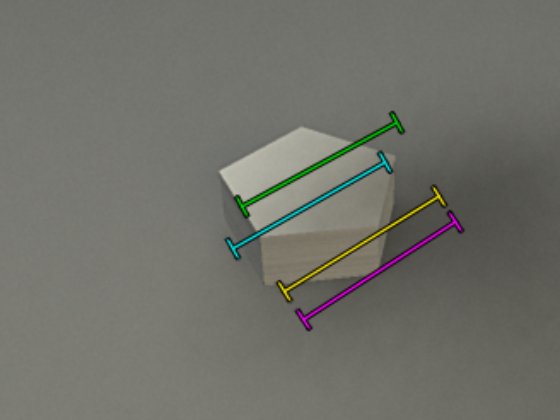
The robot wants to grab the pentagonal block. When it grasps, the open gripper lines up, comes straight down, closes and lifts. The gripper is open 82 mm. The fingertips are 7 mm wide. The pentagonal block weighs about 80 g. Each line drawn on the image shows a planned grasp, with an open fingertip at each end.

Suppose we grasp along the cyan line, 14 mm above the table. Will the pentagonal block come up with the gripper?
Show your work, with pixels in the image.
Open fingertips: [232, 248] and [385, 162]
Way in: clear.
The fingers overlap it by 12 mm from their tips.
Width at the pads: 68 mm
Once gripped, the pads press on it about 20° from head-on.
Weight: about 80 g
Center of mass: [311, 205], 0 mm horizontally from the middle of where it's gripped
The pads can hold that.
Answer: Yes
